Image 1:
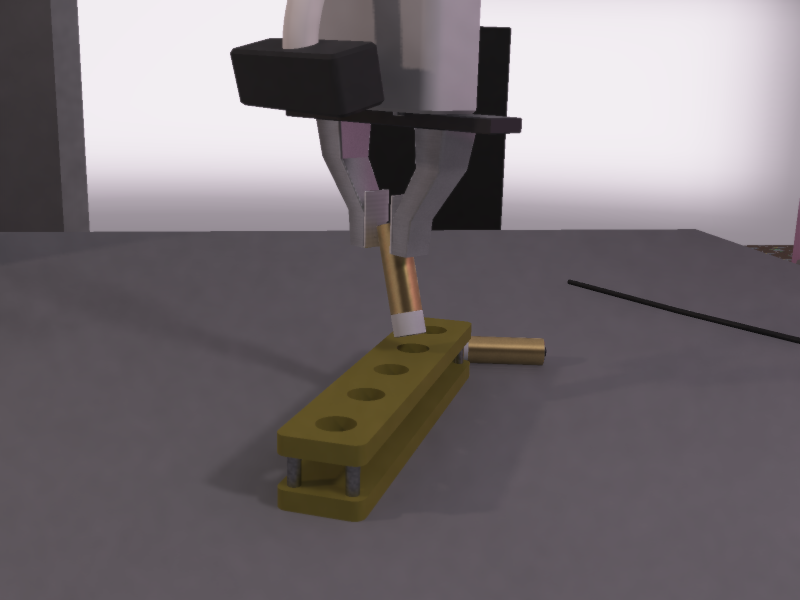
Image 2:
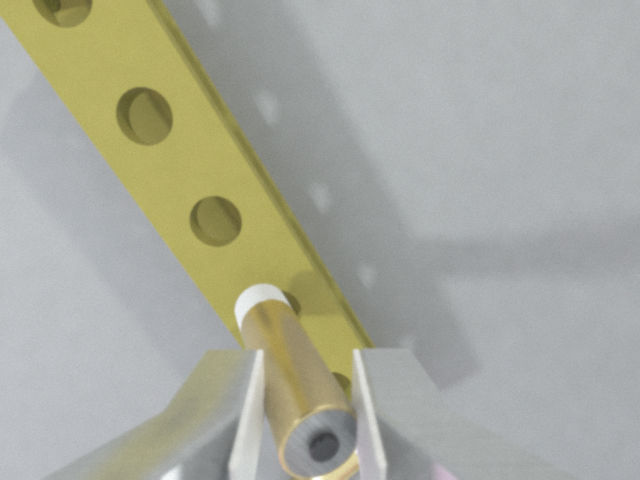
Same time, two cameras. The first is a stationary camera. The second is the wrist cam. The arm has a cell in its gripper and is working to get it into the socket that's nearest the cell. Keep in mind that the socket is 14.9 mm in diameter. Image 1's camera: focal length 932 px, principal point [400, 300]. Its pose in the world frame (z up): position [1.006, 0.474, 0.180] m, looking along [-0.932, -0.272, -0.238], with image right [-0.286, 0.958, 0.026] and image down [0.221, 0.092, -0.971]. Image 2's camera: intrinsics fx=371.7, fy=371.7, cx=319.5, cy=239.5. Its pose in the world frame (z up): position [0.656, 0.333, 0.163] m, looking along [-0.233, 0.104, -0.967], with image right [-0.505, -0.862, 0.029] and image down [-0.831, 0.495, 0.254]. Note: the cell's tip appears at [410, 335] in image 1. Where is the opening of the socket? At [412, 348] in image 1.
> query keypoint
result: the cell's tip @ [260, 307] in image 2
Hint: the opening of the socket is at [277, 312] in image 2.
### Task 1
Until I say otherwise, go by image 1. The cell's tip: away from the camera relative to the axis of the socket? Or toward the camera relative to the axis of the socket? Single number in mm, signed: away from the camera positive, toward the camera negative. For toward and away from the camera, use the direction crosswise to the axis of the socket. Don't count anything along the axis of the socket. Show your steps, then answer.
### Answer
Image 1: leading end at [410, 335], socket at [412, 348]
Image 2: leading end at [260, 307], socket at [277, 312]
Let g be the gap along the axis, d the offset away from image 1's camera, and s the offset to the right in image 1
s ≈ -1.3 mm
In image 1 it looks 5.6 mm out along the axis: 0.96 g + 0.29 d = 5.6
In image 2 it looks -4.8 mm across the axis (right is positive): 0.84 d - 0.54 s = -4.8
Solving: g = 7.8 mm, d = -6.6 mm
Final answer: -6.6
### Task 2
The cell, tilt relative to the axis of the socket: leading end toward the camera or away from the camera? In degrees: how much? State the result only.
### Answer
Toward, 15°
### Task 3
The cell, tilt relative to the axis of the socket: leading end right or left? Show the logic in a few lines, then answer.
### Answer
Leading end at [410, 335]
30 mm back along its center line: [399, 268]
If it were straight, that would be at [412, 268]
The difference has a component of 13.0 px left
At about 2.28 px/mm, that's 13.0 / 2.28 = 5.7 mm
Its rear end leans asin(5.7 / 30) = 11° that way, so its leading end points right
Final answer: Right
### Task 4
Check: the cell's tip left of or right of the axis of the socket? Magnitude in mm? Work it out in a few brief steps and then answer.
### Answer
Leading end at [410, 335], socket at [412, 348]
Gap along the axis ≈ 7.9 mm
Pushed straight in, it lands at [409, 352]
Its miss has a component of 3.0 px left
Scale that way ≈ 2.24 px/mm
Offset = 3.0 / 2.24 = 1.3 mm
Final answer: Left, 1.3 mm
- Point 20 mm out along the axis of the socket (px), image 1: [414, 305]
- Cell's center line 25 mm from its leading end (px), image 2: [283, 356]
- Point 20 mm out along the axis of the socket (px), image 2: [270, 347]
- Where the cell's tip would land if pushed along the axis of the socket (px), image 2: [264, 295]
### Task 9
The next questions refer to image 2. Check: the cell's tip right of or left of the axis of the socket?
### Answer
Left
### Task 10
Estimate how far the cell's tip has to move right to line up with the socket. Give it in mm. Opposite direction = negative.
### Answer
+5.1
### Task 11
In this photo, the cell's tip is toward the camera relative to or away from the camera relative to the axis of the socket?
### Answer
Toward
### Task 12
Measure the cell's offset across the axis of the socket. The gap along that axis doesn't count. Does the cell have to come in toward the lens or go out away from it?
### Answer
out
